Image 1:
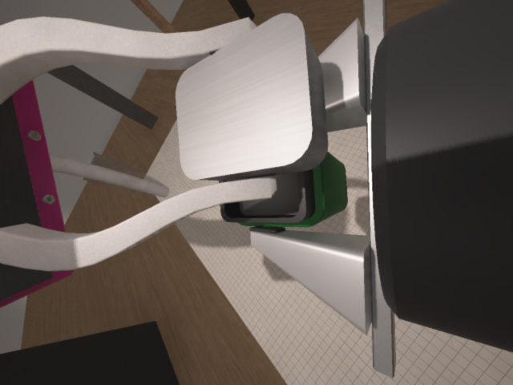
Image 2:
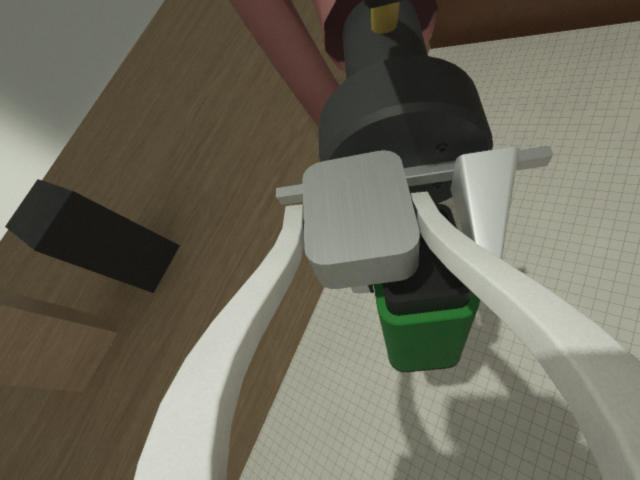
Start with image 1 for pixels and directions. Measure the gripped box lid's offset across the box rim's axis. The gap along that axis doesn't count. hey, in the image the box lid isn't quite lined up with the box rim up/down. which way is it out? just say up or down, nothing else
up
